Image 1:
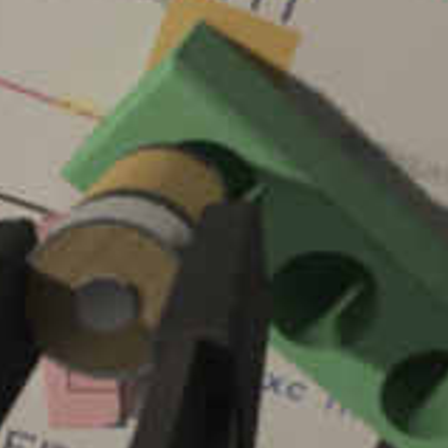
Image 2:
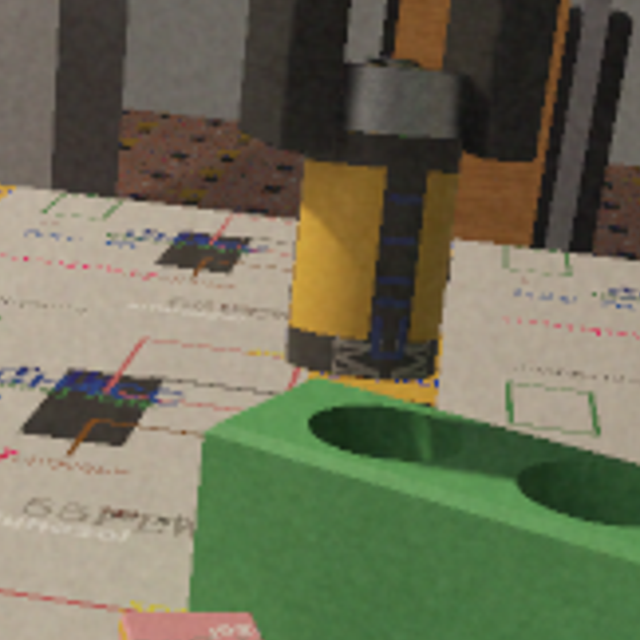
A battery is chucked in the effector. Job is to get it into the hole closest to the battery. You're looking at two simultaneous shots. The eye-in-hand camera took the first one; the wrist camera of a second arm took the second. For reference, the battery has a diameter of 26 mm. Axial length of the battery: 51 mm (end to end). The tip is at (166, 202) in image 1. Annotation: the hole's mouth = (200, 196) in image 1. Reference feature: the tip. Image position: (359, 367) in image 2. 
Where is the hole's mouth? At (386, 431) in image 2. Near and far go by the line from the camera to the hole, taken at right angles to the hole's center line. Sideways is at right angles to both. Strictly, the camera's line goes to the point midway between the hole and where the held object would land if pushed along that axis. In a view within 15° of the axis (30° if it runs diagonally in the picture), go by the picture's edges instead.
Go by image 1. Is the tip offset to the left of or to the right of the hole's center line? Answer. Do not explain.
left
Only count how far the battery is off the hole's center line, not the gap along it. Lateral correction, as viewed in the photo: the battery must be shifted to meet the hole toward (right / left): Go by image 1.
Right
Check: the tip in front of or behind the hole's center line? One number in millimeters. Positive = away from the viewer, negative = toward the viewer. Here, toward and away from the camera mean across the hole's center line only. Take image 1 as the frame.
-1.1
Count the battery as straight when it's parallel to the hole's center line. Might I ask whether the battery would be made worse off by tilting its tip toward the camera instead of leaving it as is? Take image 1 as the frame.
No
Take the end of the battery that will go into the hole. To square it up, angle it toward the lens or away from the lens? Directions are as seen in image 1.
Toward the lens
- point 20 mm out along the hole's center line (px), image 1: (184, 239)
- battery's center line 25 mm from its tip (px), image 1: (141, 243)
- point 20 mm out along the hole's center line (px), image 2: (402, 320)
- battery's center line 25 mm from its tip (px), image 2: (375, 221)
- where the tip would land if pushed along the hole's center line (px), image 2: (352, 424)
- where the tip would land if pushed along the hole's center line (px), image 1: (175, 181)
